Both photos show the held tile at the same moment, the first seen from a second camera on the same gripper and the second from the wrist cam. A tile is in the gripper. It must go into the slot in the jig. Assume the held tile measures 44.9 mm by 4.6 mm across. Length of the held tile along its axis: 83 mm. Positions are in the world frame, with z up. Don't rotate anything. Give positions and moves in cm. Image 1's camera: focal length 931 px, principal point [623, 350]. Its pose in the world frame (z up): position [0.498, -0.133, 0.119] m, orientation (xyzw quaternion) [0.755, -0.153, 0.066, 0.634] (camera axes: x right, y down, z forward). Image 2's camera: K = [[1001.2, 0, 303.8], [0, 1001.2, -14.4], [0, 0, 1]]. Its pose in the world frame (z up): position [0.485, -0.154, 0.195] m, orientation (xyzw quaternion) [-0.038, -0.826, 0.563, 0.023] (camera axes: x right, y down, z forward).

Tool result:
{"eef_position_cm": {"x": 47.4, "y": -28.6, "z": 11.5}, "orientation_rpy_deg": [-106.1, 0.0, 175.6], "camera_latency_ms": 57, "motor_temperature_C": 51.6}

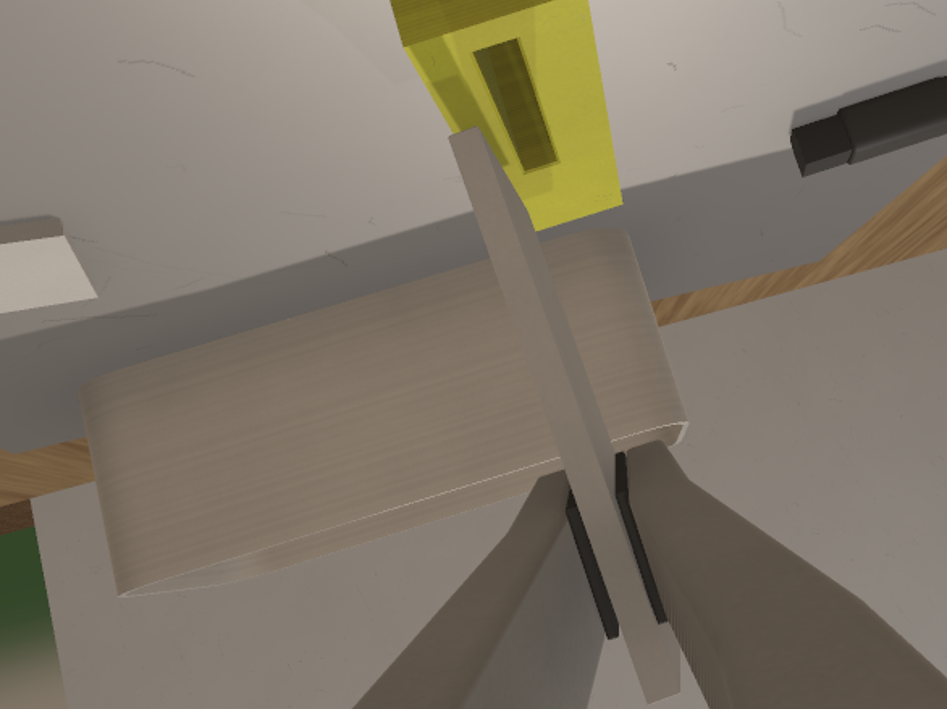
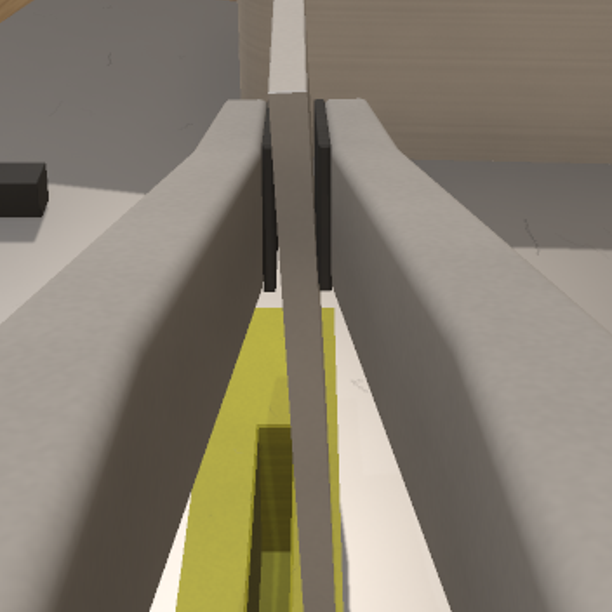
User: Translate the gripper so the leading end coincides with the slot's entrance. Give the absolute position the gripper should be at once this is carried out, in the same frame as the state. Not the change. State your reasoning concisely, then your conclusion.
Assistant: Now at {"x": 47.4, "y": -28.6, "z": 11.5}
Move by {"x": 0.8, "y": 0.0, "z": -0.9}
x: 47.4 + 0.8 = 48.2
y: -28.6 + 0.0 = -28.6
z: 11.5 - 0.9 = 10.6
=> {"x": 48.2, "y": -28.6, "z": 10.6}
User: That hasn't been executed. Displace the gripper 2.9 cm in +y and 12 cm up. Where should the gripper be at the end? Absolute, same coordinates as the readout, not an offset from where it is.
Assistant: {"x": 47.4, "y": -25.7, "z": 23.5}
